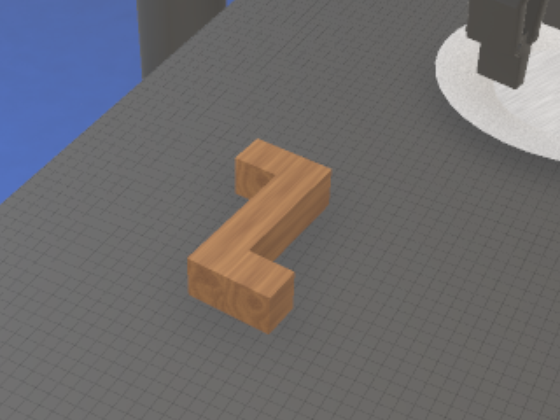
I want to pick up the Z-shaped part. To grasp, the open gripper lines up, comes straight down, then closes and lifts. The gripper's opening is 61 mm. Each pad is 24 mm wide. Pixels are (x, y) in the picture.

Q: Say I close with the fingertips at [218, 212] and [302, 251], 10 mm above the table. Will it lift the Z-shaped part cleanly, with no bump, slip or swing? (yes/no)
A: yes
